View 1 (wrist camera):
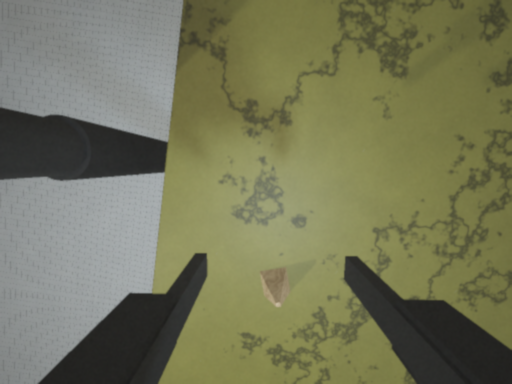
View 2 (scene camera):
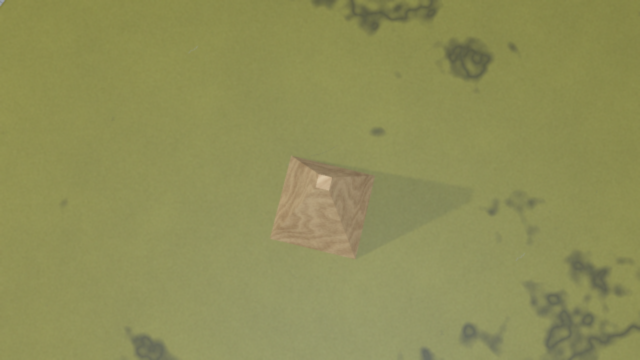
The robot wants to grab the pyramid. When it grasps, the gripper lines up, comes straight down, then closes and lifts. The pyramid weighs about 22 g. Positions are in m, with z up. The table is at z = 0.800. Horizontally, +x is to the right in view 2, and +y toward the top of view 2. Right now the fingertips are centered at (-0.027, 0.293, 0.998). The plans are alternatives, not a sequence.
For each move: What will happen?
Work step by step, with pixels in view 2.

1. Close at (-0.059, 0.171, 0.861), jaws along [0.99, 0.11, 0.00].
Open fingertips: (238, 199) and (426, 178)
Their height above the table: 0.061 m
Way in: clear.
Between the pads: nothing. They close 0.005 m short of it.
Answer: The fingers miss it, and close on air.

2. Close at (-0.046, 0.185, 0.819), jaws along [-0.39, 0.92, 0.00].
Open fingertips: (328, 100) and (395, 253)
Their height above the table: 0.019 m
Way in: clear.
The fingers overlap it by 0.015 m from their tips.
They meet a corner or a slope.
That's too steep for friction to hold.
Answer: It slips out as the fingers close.

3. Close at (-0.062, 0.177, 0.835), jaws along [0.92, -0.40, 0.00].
Open fingertips: (244, 151) and (407, 220)
Their height above the table: 0.035 m
Way in: clear.
The fingers overlap it by 0.021 m from their tips.
Width at the pads: 0.019 m
Once gripped, the pads press on it about 20° from head-on.
Weight: about 22 g
Center of mass: (323, 200), 0.003 m horizontally from the middle of where it's gripped
The pads can hold that.
Answer: It's held firmly, and lifts cleanly.
